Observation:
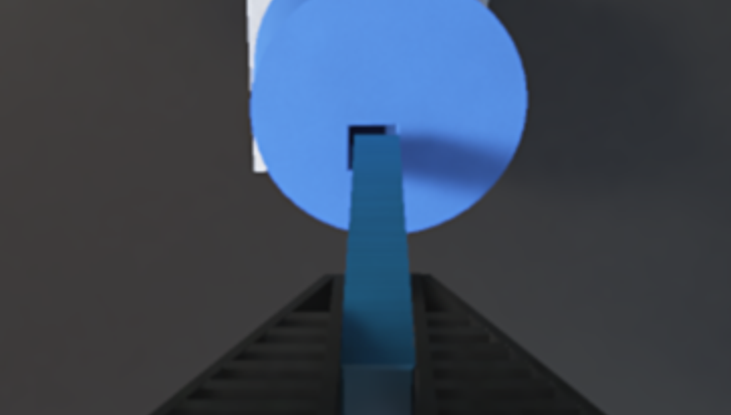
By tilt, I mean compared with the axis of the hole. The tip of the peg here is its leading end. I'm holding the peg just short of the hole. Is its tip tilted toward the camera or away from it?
Away from the camera.

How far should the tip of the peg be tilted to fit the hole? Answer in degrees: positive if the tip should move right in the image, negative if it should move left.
-6.1°

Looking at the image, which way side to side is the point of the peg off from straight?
Right

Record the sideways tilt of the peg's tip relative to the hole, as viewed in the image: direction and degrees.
Right, 6.1°
